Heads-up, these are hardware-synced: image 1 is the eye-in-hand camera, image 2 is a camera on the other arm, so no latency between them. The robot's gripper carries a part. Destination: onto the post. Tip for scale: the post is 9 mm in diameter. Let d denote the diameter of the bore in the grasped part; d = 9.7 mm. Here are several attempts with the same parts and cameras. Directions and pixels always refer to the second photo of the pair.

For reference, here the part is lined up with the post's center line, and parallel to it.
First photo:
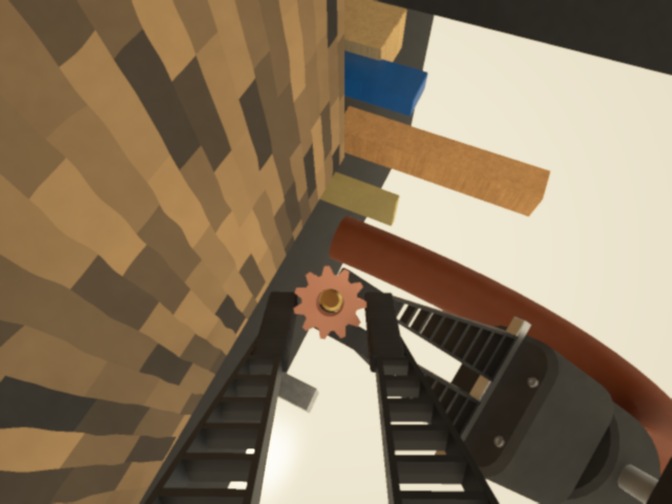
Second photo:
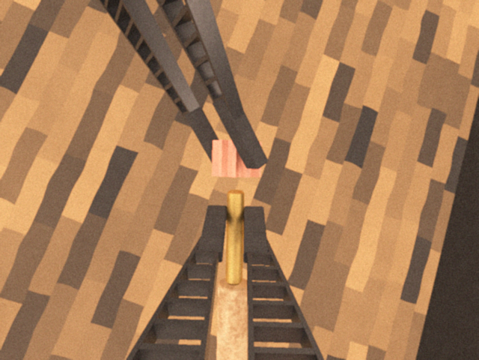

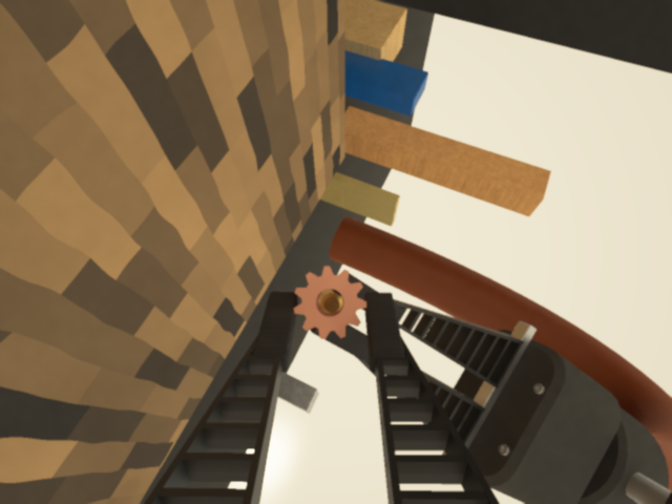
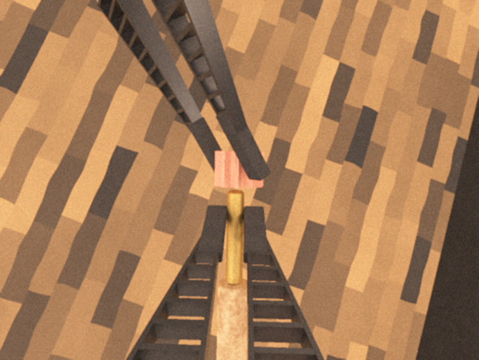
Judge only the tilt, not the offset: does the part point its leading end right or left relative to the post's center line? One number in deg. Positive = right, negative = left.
0
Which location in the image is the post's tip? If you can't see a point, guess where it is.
(235, 190)
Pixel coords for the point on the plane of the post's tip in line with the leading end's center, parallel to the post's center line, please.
(238, 190)

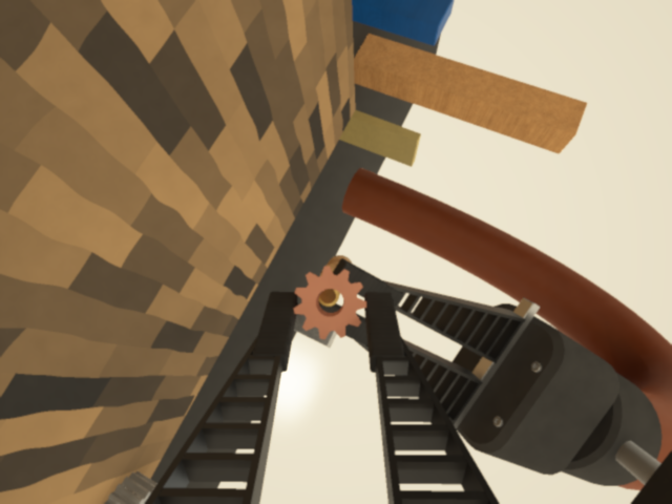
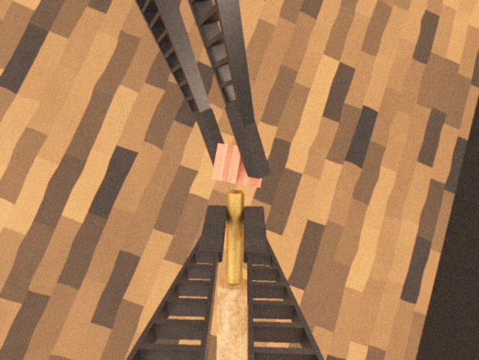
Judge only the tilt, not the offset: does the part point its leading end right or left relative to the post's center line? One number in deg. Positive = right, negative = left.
-9
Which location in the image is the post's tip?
(235, 190)
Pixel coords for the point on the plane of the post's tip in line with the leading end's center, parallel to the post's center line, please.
(235, 190)

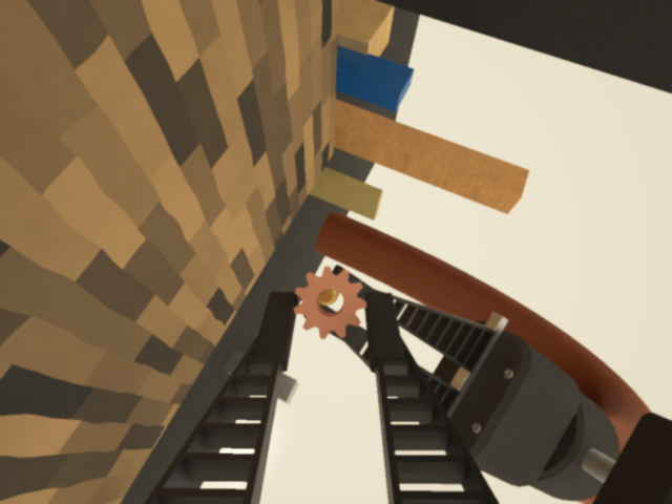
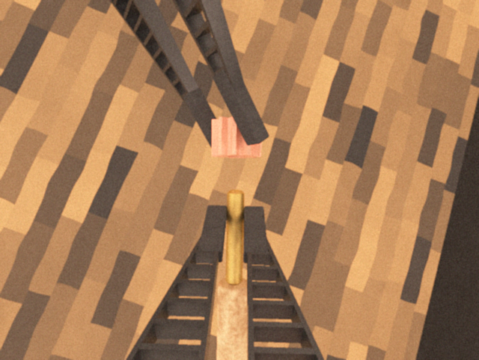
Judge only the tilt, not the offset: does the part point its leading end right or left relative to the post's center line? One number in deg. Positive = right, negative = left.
1
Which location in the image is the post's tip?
(235, 190)
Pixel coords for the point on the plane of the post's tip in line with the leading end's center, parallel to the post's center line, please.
(235, 190)
